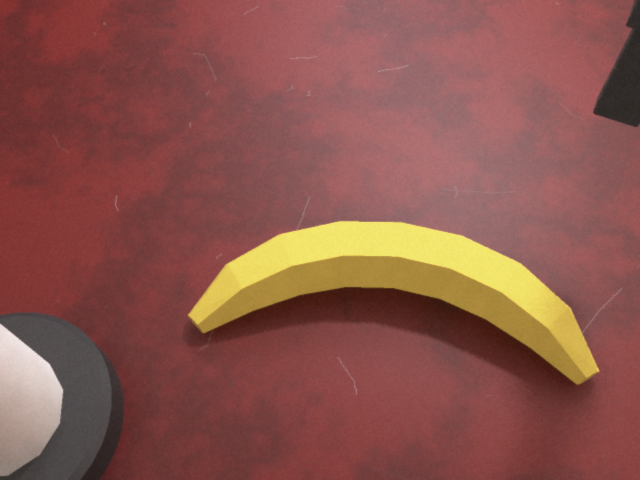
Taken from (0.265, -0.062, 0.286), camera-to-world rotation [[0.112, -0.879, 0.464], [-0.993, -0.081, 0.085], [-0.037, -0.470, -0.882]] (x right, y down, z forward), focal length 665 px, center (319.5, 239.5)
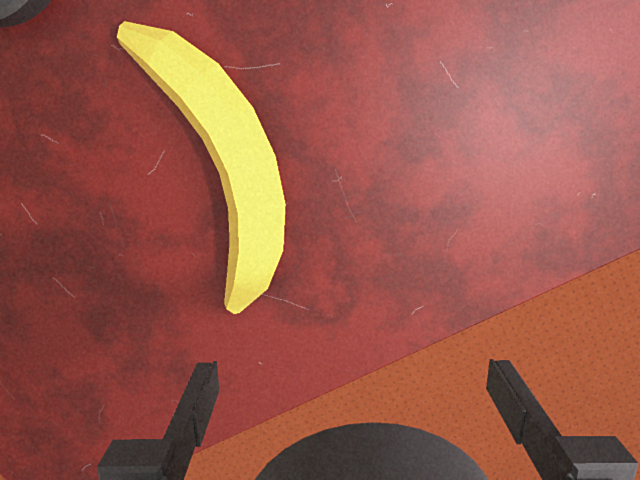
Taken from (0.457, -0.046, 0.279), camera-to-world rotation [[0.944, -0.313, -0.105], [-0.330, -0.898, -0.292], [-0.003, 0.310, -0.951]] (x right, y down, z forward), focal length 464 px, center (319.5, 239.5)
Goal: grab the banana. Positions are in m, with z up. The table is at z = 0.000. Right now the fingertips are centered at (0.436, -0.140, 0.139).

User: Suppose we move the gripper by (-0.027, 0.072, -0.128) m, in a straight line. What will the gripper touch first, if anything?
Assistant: Nothing
